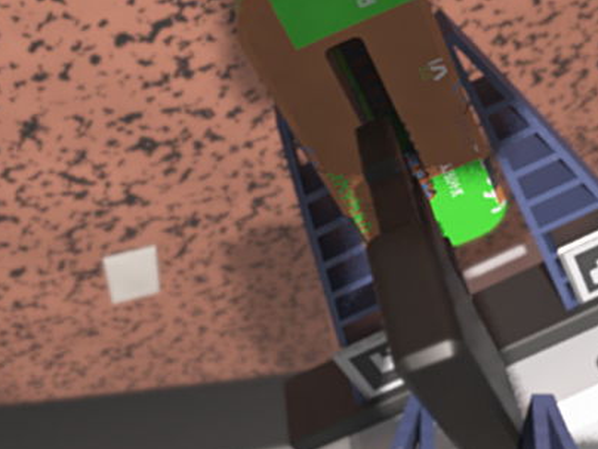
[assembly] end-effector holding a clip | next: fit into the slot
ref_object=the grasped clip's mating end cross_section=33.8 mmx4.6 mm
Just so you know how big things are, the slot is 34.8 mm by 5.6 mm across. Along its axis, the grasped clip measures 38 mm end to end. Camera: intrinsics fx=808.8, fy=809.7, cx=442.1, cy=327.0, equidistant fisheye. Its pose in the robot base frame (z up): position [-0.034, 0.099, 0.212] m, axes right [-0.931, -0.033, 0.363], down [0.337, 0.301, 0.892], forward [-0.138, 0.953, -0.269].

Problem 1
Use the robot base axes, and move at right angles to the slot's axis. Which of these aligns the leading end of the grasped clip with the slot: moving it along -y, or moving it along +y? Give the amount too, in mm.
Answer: 3 mm -y

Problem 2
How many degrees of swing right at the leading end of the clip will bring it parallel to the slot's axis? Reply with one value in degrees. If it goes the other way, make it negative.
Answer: -1.2

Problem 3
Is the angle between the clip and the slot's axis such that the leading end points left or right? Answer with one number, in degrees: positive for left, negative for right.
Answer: -1.2

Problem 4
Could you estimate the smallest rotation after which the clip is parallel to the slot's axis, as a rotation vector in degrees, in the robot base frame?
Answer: [3, -1, -1]

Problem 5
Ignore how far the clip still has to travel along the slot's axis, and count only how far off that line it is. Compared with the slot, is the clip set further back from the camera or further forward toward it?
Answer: Further back

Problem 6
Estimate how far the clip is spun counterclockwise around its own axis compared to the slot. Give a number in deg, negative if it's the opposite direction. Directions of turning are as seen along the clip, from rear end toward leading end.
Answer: 0.9

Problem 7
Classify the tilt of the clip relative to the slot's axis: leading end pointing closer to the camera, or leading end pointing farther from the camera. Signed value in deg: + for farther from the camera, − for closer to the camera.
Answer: -2.9

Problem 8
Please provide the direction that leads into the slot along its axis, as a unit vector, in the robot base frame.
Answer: [-0.11, 0.34, -0.93]
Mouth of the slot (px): (385, 130)
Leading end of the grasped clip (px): (408, 193)
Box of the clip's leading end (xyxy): [352, 114, 454, 257]
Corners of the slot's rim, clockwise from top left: (322, 50), (360, 34), (437, 197), (406, 210)
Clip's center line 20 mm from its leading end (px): (441, 304)
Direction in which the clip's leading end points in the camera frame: [-0.23, -0.80, 0.55]
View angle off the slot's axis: 39.4 degrees
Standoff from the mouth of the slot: 11 mm
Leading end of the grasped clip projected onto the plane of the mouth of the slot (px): (392, 144)
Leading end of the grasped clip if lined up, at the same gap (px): (401, 179)
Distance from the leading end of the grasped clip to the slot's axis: 3 mm
